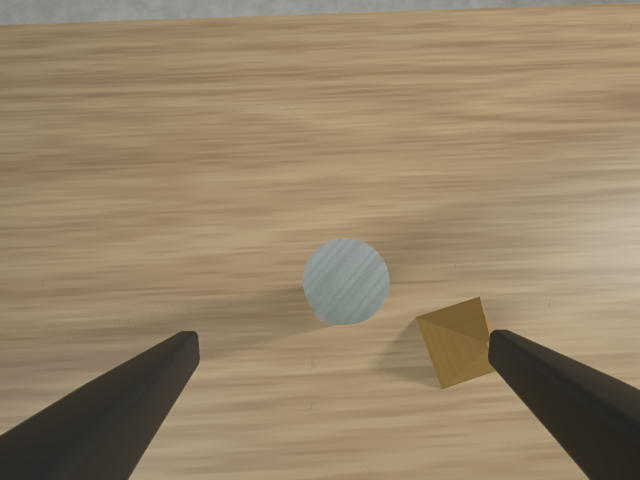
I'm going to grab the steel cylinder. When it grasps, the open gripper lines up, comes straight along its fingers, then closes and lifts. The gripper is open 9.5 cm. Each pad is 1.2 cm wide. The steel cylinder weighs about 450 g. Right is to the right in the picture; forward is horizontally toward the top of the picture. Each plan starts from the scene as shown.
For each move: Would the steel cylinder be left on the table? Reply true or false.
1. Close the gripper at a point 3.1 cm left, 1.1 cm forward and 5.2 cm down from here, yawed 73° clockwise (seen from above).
true
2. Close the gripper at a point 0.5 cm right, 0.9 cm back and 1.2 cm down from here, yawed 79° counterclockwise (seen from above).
true
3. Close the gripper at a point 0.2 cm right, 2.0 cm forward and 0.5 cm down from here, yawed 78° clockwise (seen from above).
false
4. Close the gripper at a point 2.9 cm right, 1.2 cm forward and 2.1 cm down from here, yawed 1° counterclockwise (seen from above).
true
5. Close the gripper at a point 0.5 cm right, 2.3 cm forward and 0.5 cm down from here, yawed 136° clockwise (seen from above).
false
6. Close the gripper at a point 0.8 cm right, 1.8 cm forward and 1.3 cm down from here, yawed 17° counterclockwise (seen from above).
false
